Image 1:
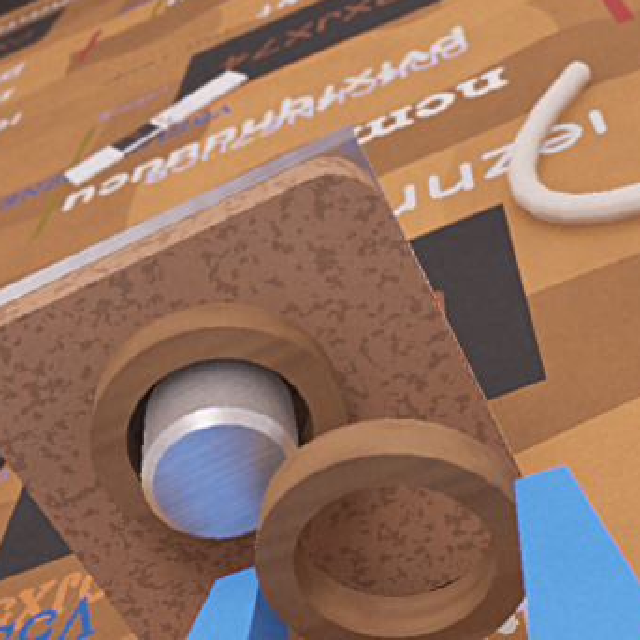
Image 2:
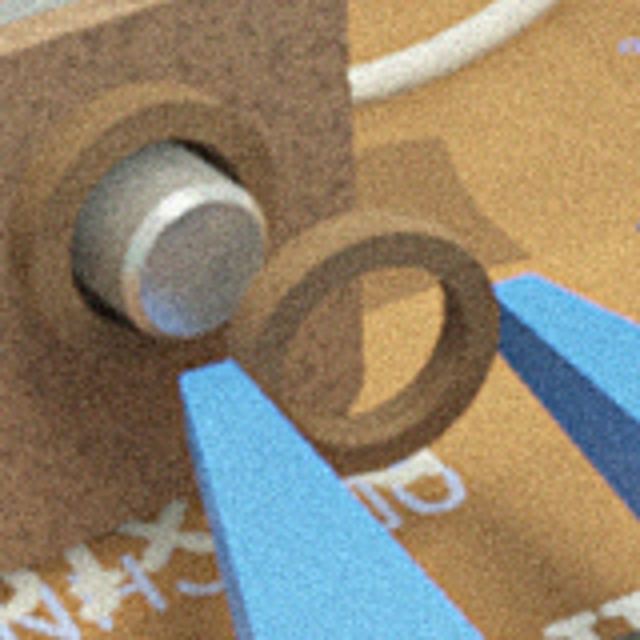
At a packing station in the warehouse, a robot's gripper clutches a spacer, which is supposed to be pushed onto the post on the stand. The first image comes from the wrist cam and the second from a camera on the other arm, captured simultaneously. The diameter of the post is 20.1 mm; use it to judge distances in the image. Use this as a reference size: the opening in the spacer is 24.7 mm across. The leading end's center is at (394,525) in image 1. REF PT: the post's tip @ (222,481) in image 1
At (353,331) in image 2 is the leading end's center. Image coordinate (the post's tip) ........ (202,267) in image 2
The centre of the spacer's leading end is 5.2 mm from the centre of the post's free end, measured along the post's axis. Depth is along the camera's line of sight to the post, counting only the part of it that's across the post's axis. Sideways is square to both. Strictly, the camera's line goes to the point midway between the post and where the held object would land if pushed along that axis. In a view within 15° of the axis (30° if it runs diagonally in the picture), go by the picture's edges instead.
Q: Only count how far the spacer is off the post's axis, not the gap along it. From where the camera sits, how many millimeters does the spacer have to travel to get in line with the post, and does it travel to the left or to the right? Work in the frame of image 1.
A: 20.5 mm, to the left
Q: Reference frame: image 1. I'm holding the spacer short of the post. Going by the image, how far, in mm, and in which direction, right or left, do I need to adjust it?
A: 20.5 mm, left
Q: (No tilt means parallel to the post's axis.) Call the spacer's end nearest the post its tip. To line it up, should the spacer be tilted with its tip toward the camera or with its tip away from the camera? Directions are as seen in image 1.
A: Tilt it 3.5° with its tip away from the camera.
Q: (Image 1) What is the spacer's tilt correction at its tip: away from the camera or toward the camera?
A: The tip needs 3.5° away from the camera.
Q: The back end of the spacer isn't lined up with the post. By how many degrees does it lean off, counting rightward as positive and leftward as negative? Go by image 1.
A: -9.6°
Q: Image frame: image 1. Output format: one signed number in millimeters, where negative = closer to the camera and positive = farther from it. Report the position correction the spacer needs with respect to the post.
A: -7.2
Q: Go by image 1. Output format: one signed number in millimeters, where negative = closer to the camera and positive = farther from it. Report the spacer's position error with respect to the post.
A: 7.2
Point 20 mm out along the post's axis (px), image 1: (227,592)
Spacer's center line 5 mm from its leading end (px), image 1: (394,554)
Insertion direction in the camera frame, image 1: [-0.16, -0.38, 0.91]
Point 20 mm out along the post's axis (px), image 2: (300,341)
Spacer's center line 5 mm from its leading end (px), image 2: (370,351)
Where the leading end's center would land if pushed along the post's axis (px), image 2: (328,313)
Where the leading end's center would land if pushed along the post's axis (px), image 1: (388,499)
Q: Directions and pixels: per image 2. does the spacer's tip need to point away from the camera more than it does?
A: no
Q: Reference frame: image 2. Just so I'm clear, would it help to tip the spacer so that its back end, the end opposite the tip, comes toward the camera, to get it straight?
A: No
